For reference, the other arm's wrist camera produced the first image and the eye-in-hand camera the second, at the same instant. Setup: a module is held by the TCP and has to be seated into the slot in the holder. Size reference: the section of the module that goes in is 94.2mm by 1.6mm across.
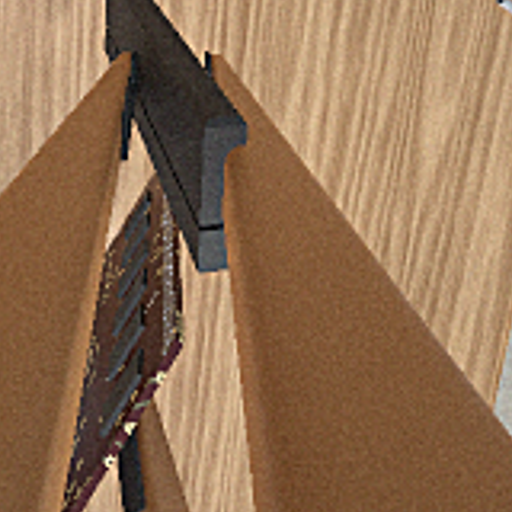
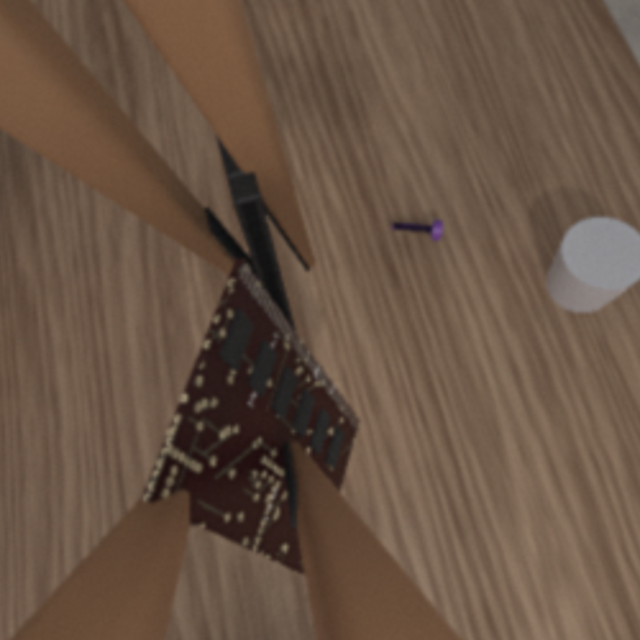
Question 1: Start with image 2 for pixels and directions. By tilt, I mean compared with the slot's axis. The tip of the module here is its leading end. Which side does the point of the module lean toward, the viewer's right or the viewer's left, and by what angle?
The viewer's right, 30.6°

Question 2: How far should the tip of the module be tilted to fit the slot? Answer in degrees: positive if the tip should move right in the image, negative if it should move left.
-30.6°

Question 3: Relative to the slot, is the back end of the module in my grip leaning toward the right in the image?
No

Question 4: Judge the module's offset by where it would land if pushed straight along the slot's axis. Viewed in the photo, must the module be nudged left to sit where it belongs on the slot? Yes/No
Yes

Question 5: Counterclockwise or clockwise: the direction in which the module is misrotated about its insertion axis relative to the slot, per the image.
counterclockwise

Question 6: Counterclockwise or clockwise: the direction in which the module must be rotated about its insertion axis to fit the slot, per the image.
clockwise

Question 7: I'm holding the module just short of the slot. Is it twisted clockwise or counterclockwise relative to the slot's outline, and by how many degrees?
Counterclockwise, 14.9 degrees.

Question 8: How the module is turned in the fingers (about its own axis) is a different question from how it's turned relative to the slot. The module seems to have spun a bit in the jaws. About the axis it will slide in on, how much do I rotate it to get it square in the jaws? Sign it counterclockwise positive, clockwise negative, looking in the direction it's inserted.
-26.7°
